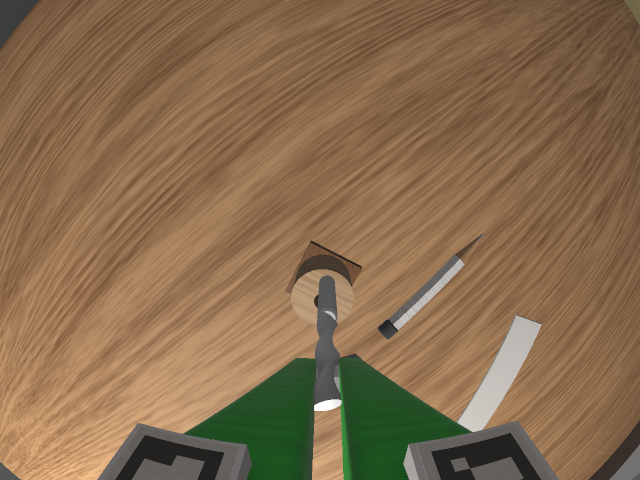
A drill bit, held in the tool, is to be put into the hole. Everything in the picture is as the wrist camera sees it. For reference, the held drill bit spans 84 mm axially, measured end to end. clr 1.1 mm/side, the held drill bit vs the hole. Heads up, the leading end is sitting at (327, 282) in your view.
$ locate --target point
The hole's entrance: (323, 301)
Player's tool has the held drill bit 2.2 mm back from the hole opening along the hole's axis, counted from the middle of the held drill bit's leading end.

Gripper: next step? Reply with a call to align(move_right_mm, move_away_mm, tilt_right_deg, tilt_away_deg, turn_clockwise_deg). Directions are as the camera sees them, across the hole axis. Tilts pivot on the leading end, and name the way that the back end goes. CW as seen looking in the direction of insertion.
align(-1.7, 11.8, 0, 0, 0)
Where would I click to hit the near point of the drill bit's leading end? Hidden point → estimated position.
(327, 276)
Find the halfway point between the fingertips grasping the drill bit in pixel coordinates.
(327, 364)
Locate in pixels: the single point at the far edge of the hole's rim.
(323, 310)
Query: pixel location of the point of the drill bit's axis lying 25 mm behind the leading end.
(327, 303)
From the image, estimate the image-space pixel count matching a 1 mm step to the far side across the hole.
1.7
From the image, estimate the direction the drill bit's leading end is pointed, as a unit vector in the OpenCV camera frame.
[0.02, -0.23, 0.97]
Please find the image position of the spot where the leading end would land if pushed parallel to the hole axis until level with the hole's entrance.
(327, 280)
